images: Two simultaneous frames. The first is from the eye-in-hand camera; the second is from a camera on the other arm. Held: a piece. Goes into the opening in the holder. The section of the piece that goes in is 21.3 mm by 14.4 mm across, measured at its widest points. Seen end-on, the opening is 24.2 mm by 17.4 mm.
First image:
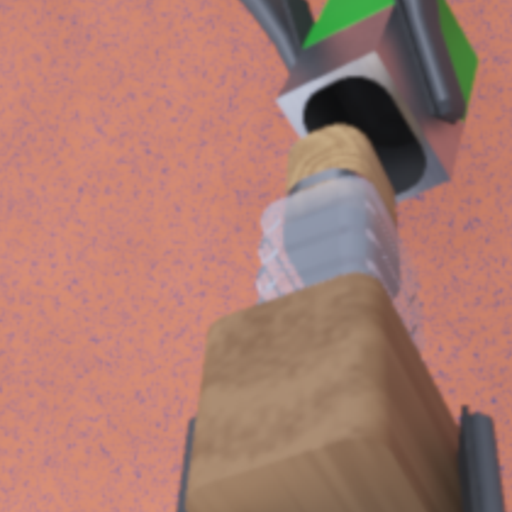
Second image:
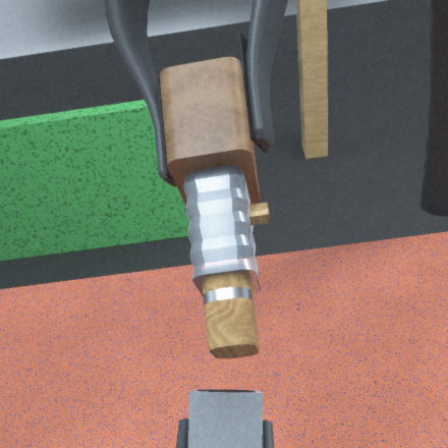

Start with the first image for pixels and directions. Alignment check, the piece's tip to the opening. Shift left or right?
right
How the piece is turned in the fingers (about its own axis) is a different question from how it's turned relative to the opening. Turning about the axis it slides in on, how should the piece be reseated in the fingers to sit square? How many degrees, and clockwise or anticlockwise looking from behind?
24 degrees clockwise
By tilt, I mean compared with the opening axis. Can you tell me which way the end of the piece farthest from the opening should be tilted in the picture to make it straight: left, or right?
Left
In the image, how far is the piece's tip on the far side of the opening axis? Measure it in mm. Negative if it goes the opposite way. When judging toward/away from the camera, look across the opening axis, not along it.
1.9
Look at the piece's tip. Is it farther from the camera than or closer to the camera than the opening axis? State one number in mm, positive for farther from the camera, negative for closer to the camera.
1.9
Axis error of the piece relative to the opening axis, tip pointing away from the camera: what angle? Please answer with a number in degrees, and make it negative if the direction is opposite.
-1
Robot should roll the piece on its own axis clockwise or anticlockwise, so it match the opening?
anticlockwise
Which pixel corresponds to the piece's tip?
(342, 178)
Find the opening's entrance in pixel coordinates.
(364, 140)
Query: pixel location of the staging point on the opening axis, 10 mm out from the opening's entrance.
(354, 167)
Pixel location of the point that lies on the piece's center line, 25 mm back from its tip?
(342, 268)
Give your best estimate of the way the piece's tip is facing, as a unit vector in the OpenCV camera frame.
[-0.03, -0.62, 0.78]
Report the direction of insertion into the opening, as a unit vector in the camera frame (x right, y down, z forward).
[0.15, -0.56, 0.82]
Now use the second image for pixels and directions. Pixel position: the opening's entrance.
(226, 390)
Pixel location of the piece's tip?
(235, 352)
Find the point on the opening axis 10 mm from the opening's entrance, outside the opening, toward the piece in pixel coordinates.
(227, 357)
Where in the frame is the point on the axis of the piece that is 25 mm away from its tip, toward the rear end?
(226, 272)
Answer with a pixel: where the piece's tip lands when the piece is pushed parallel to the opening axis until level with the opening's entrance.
(234, 390)
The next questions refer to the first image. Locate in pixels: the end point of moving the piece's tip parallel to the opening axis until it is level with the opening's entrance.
(354, 146)
